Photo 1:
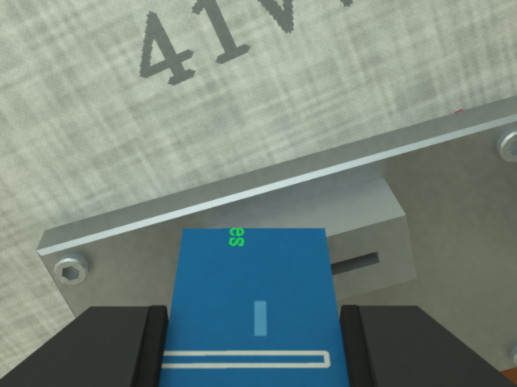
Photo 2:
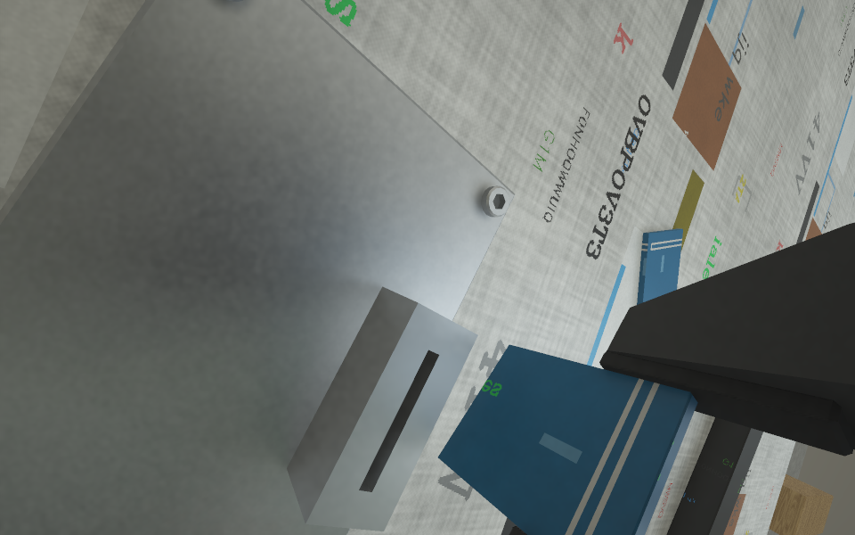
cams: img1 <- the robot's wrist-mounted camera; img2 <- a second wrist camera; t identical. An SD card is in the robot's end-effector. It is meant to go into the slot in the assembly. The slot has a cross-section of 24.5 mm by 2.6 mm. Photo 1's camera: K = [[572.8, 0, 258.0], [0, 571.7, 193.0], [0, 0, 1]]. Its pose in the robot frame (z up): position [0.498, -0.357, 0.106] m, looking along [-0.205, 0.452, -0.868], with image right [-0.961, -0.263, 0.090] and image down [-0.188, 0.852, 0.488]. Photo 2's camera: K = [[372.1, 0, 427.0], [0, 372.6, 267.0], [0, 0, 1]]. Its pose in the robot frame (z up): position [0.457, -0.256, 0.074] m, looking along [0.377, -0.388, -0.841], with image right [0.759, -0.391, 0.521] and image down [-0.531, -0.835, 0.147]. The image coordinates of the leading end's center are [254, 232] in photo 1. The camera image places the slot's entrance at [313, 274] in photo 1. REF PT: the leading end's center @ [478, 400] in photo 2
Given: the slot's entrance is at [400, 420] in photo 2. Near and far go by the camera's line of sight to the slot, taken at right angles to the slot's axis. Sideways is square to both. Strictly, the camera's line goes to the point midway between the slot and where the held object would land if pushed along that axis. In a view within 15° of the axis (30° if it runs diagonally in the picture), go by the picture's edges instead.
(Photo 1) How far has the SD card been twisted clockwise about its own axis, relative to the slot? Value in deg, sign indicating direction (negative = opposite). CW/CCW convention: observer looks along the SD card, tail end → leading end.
15
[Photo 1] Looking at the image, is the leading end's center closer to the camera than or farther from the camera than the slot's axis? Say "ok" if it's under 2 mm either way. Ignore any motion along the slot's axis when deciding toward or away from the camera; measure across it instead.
Closer
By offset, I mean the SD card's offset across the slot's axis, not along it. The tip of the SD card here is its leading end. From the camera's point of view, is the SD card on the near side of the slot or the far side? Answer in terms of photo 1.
The near side.
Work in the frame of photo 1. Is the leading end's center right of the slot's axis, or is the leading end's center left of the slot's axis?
Left
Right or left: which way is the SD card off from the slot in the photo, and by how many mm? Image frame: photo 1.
Left, 9 mm
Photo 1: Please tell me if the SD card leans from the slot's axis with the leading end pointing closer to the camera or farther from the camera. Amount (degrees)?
6° closer
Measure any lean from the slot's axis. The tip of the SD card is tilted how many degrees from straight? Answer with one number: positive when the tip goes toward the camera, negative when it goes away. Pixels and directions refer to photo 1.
+6°
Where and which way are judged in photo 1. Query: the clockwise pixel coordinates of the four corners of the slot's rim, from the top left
[247, 287], [377, 251], [380, 262], [251, 297]
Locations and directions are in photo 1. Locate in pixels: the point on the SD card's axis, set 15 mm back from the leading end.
[254, 297]
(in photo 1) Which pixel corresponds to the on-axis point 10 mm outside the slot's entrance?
[324, 311]
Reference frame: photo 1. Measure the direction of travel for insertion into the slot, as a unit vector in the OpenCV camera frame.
[-0.09, -0.49, 0.87]
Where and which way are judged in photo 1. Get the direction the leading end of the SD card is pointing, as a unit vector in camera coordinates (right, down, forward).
[-0.01, -0.60, 0.80]
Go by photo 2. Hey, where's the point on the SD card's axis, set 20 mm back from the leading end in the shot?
[567, 445]
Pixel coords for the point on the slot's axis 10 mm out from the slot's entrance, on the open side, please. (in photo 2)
[432, 454]
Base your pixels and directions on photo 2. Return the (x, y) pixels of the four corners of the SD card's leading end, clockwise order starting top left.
[508, 344], [514, 350], [444, 462], [437, 457]
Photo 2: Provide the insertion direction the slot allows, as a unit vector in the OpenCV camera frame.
[-0.52, -0.15, 0.84]
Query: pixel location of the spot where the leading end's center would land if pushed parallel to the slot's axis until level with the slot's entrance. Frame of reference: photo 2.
[474, 397]
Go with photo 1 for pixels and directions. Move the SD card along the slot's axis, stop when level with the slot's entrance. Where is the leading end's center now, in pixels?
[253, 228]
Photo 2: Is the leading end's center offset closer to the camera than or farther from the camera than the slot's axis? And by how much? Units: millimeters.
11 mm farther
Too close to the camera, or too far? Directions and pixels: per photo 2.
Too far.
